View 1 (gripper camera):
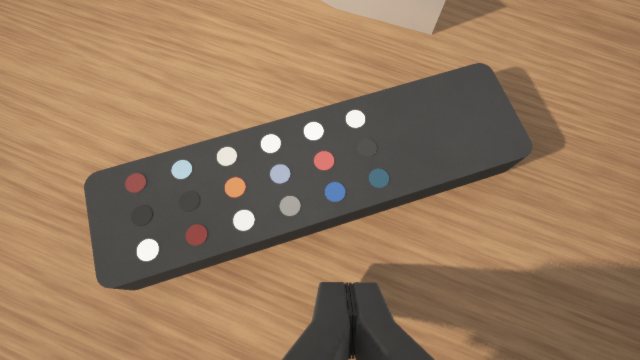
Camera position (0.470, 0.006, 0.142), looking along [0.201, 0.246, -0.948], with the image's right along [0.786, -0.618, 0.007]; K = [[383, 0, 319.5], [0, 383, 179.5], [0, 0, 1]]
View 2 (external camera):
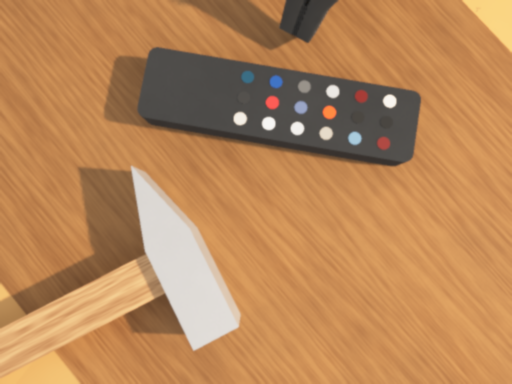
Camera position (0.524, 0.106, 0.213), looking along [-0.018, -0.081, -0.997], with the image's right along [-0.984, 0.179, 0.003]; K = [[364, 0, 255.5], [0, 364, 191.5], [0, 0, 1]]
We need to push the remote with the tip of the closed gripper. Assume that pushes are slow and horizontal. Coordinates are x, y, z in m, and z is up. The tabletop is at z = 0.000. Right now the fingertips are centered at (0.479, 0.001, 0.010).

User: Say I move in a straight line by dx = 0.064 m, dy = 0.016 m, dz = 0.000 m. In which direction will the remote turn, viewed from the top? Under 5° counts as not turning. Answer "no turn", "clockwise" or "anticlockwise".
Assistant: anticlockwise

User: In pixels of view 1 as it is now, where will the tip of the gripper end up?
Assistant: (454, 155)
